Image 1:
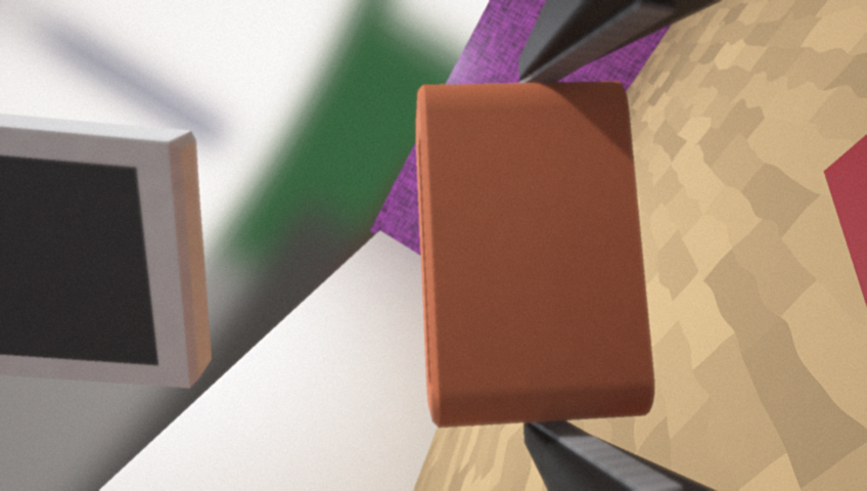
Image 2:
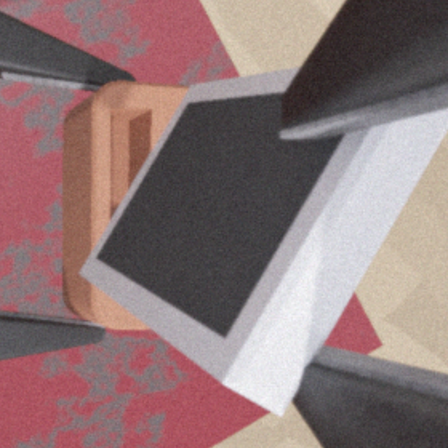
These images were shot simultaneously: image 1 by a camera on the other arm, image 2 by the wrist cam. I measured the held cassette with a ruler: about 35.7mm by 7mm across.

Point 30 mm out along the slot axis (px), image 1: (222, 267)
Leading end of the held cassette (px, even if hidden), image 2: (150, 189)
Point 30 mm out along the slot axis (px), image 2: (179, 191)
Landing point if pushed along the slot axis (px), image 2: (104, 199)
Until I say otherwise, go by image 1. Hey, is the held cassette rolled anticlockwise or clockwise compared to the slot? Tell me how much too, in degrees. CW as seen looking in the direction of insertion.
Clockwise, 30 deg
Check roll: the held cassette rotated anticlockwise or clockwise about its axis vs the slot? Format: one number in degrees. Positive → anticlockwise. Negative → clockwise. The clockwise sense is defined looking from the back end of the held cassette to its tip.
-30
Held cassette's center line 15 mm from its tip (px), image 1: (85, 257)
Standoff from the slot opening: 31 mm
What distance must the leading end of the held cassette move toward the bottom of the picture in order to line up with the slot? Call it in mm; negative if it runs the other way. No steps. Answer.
0
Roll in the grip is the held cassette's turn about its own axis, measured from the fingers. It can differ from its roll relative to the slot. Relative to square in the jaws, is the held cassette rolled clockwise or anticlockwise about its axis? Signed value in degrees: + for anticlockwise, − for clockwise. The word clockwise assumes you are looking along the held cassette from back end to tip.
-30
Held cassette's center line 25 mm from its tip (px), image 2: (202, 200)
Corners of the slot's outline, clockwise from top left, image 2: (110, 106), (151, 109), (150, 292), (109, 293)
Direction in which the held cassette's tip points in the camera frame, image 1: [1.00, 0.08, 0.05]
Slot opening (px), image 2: (130, 200)
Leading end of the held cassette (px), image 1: (197, 266)
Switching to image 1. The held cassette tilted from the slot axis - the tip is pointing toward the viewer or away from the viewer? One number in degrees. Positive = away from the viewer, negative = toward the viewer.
0
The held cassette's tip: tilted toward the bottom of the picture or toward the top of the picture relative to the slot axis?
Down
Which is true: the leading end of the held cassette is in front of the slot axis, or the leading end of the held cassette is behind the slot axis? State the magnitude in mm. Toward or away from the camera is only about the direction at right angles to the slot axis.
In front, 6 mm
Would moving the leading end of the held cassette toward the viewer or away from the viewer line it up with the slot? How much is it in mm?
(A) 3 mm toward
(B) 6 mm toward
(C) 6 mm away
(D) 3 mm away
C
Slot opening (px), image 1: (424, 259)
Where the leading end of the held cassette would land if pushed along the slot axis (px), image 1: (425, 256)
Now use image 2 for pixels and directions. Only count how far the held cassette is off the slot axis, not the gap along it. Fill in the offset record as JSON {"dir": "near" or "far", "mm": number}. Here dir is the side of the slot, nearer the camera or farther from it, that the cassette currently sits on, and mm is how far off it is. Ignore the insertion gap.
{"dir": "near", "mm": 5}
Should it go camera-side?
No.
